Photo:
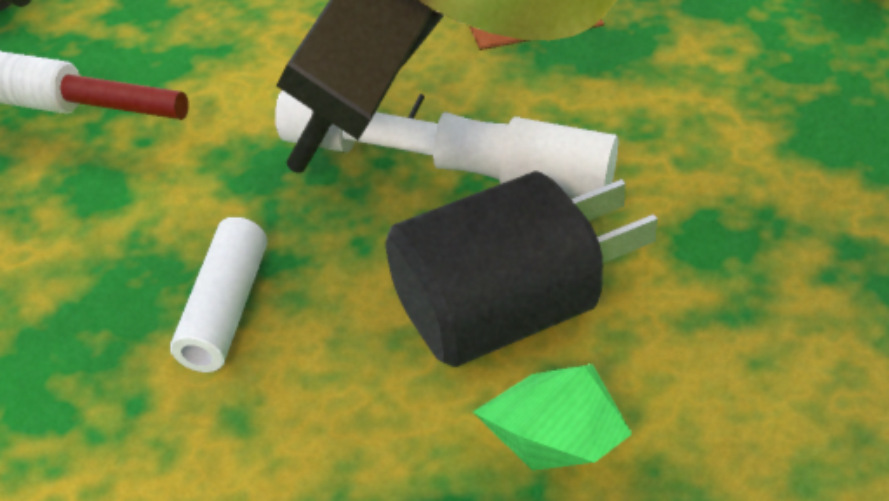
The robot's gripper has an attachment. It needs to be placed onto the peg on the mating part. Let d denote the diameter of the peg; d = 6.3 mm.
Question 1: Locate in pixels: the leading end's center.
(286, 111)
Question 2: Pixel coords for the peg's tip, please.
(181, 105)
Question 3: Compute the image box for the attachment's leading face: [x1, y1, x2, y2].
[274, 82, 297, 140]
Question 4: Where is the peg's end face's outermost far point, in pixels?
(188, 106)
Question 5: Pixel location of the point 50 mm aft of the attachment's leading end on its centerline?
(497, 150)
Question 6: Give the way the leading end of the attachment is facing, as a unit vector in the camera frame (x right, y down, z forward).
[-0.97, -0.21, 0.12]
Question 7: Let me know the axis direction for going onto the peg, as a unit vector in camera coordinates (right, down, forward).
[-0.97, -0.20, 0.17]
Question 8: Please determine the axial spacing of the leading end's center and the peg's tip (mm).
25 mm
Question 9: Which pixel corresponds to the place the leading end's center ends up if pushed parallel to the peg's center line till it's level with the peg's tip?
(187, 96)
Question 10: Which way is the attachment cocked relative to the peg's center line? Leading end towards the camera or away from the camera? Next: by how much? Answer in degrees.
towards, 2 deg
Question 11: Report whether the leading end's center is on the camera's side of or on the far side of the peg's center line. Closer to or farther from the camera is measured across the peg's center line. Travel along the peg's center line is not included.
far side
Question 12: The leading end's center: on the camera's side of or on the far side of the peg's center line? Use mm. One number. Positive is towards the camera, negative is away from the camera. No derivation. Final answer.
-2
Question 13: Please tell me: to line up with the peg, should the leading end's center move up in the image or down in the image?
down
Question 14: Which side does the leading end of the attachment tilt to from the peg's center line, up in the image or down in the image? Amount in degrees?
up, 2 deg
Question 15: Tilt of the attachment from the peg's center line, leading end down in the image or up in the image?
up
